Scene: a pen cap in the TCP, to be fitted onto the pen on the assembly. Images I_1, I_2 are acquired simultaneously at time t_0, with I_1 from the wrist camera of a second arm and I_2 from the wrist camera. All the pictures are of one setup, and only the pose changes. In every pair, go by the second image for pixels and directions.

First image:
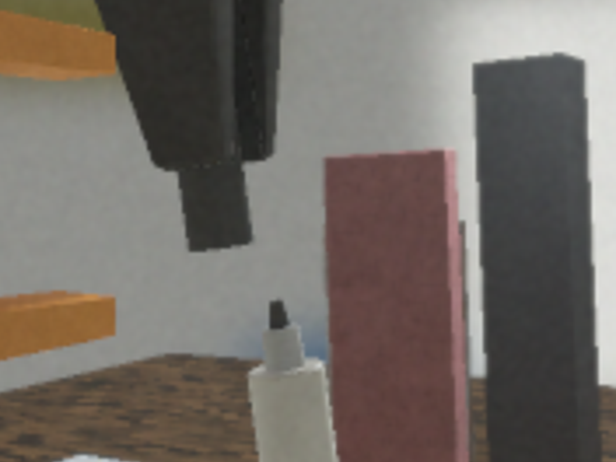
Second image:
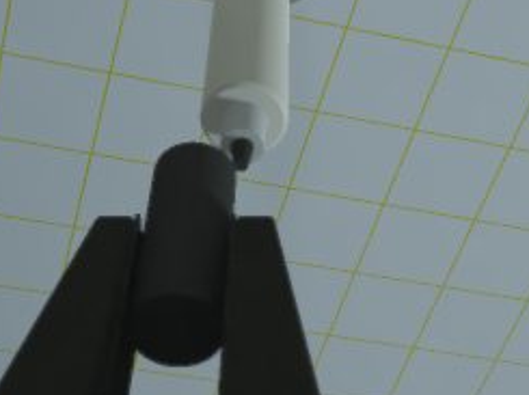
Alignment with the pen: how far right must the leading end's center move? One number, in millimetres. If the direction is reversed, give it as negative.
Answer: 6.6
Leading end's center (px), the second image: x=195, y=174
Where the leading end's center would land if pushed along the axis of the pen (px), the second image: x=200, y=129
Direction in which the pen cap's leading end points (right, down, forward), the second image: [0.00, -0.51, 0.86]

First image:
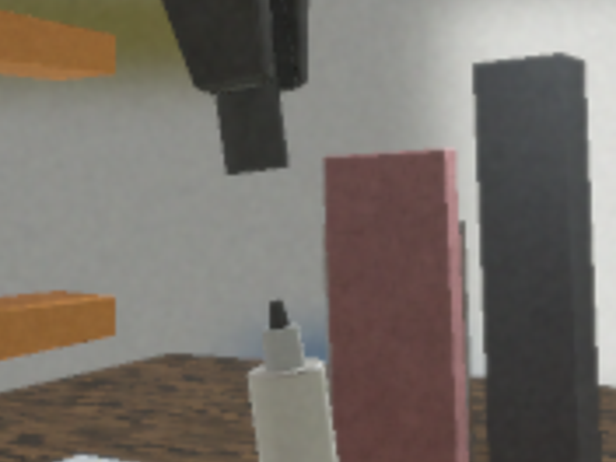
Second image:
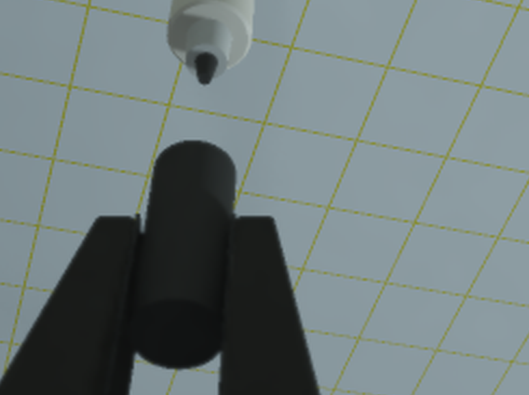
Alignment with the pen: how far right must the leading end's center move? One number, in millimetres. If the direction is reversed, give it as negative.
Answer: -0.2
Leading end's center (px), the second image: x=195, y=172
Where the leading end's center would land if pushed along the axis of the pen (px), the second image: x=205, y=78
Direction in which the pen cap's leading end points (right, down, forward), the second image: [0.00, -0.54, 0.84]

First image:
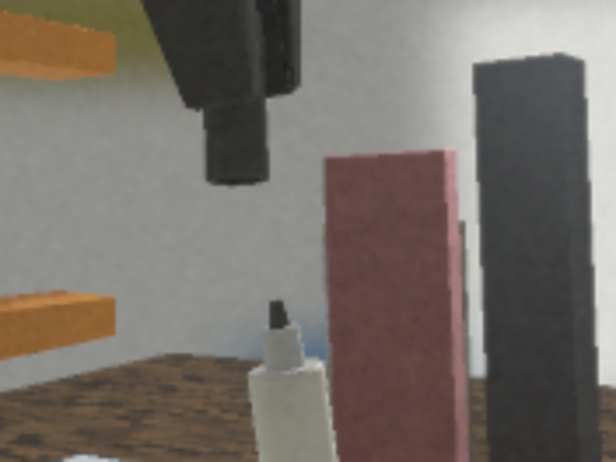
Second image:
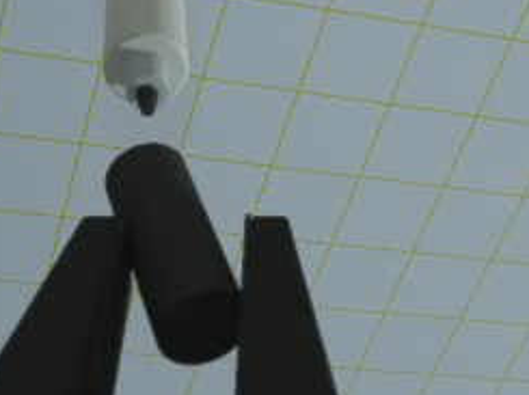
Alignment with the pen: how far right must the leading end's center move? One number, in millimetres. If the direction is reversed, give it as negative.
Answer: 0.6
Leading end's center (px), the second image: x=145, y=176
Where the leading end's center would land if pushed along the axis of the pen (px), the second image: x=143, y=89
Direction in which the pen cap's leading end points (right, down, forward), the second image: [-0.32, -0.50, 0.80]
